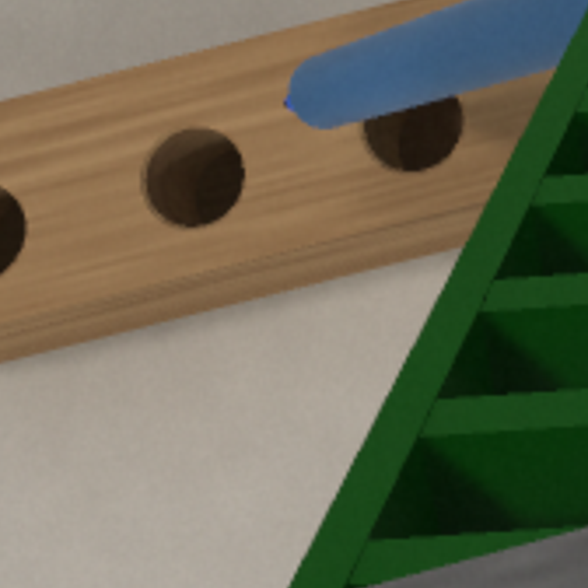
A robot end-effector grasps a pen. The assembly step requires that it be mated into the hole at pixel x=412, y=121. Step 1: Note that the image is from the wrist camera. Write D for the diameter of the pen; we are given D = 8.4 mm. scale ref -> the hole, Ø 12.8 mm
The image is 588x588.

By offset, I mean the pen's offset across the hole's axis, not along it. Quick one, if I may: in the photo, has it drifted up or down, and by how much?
Down, 1.1 mm

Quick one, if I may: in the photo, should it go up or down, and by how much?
Up, 1.1 mm

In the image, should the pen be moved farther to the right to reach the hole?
Yes

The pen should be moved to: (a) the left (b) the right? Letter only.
b

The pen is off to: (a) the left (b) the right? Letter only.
a

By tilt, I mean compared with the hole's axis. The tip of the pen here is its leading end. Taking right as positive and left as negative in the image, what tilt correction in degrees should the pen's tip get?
34°

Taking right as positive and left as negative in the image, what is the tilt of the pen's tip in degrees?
-34°

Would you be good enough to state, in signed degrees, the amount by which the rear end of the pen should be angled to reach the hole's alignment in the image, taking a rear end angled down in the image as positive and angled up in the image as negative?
-2°

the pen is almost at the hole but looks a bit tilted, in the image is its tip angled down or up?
its tip is angled up.
